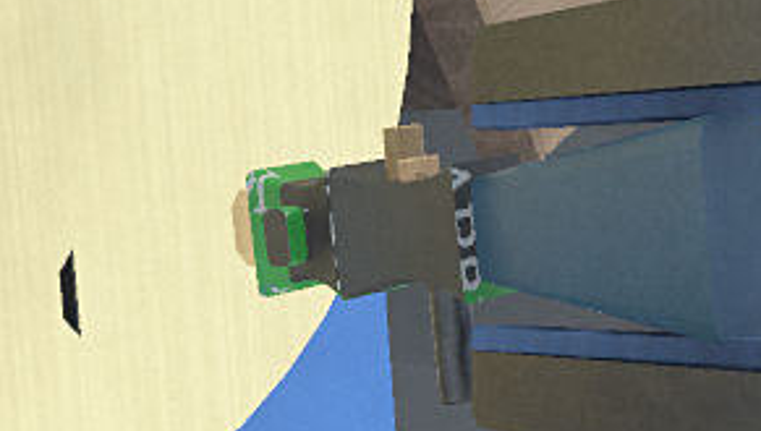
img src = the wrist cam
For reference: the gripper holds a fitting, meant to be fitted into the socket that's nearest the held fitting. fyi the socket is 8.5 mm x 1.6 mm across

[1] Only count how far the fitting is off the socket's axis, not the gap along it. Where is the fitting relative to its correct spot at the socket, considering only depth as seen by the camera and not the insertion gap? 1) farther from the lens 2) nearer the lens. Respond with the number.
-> 1

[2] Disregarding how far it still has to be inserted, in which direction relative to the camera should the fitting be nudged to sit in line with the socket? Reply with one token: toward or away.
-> toward
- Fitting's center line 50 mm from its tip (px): (654, 227)
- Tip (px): (238, 228)
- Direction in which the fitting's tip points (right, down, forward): [-0.74, 0.00, 0.67]
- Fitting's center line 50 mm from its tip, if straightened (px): (651, 227)
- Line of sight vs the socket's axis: 34°
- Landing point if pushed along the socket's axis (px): (86, 228)

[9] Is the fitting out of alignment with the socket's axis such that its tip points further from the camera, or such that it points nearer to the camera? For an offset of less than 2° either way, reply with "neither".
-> neither
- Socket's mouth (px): (69, 294)
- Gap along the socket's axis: 25.4 mm
